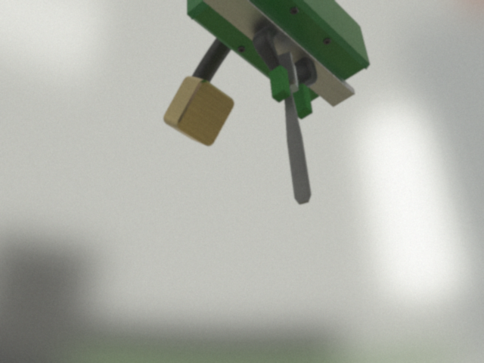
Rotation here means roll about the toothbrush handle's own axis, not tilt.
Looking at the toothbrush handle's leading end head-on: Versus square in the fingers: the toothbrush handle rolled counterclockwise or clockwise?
Clockwise
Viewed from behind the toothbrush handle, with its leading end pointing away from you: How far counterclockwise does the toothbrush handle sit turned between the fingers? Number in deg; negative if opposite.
20
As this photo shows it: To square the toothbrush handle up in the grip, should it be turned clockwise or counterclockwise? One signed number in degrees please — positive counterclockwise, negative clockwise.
20
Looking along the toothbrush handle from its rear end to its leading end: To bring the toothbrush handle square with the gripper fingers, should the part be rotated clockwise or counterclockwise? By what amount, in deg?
Clockwise, 20 degrees
